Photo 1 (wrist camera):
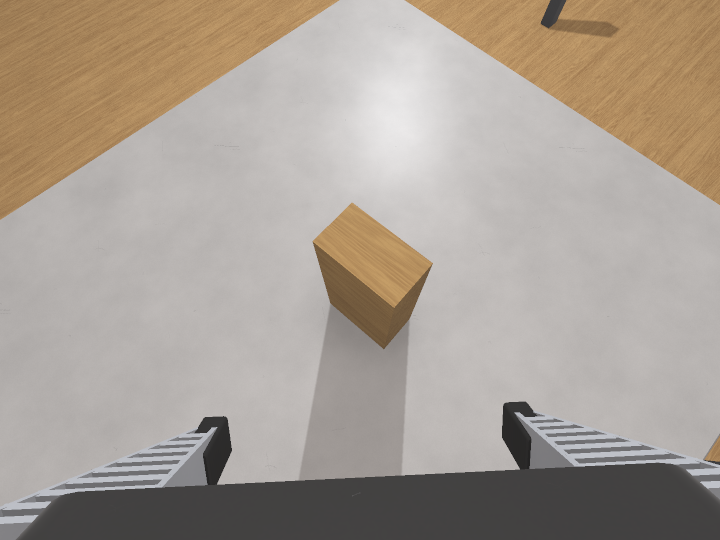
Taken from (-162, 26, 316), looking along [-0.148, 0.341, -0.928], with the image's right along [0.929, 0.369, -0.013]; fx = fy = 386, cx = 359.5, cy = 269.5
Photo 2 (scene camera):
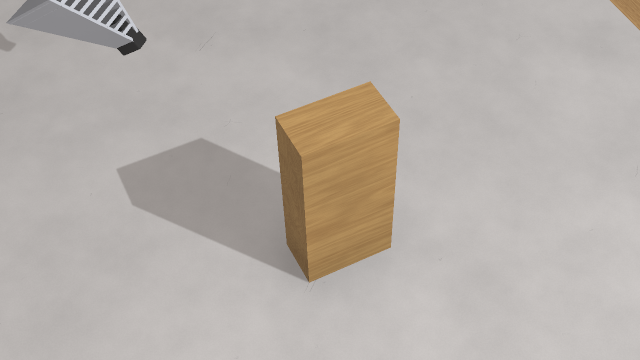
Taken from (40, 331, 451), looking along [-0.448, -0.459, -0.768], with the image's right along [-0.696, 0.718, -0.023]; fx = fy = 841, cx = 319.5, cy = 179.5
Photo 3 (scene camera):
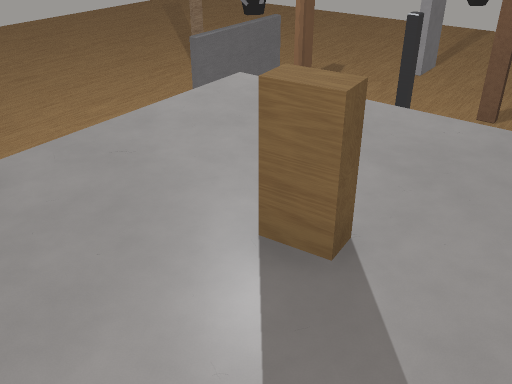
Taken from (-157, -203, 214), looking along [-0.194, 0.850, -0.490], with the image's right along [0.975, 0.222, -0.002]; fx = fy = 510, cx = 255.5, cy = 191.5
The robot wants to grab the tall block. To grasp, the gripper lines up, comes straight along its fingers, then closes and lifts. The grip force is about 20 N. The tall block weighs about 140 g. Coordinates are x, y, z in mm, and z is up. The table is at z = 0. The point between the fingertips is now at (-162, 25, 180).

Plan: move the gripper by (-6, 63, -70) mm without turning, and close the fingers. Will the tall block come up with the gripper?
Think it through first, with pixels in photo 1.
Open fingertips: (318, 311) and (478, 303)
Their height above the table: 110 mm
Way in: clear.
The fingers overlap it by 10 mm from their tips.
They only catch its edge, so the first finger pushes it aside.
Answer: No.
